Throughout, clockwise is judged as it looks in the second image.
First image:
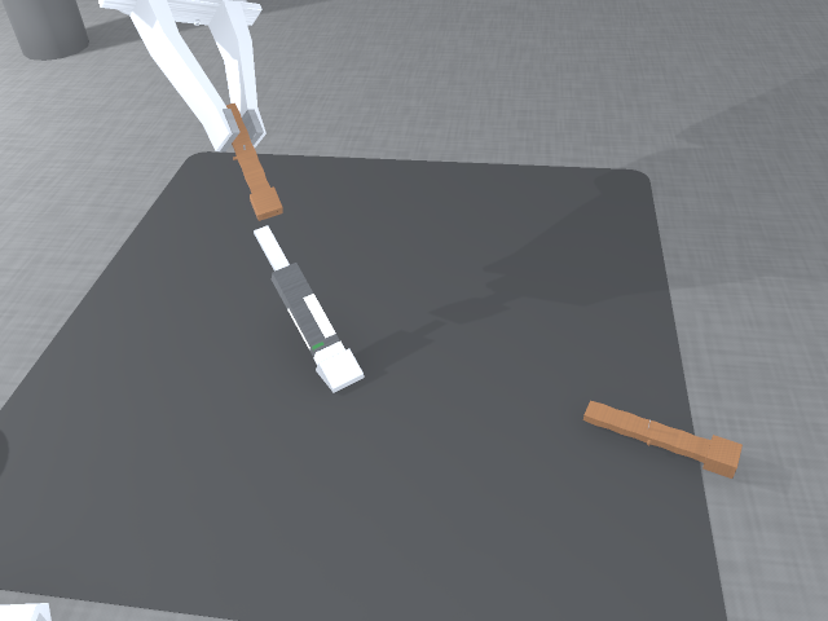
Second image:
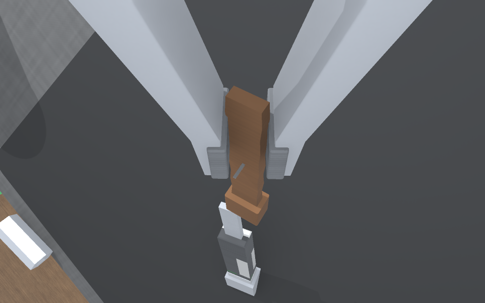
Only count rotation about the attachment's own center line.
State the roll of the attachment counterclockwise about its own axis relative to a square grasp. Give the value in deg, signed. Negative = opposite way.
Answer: -30

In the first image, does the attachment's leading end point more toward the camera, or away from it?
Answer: Toward
